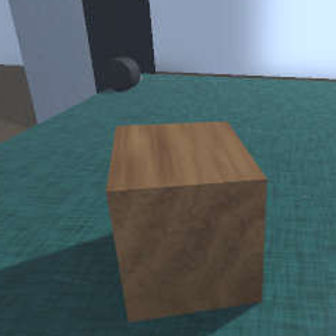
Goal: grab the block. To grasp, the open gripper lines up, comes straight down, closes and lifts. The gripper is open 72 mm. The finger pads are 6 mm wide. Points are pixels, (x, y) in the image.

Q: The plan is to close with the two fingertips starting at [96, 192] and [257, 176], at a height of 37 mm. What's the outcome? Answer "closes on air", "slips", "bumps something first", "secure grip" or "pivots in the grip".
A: secure grip
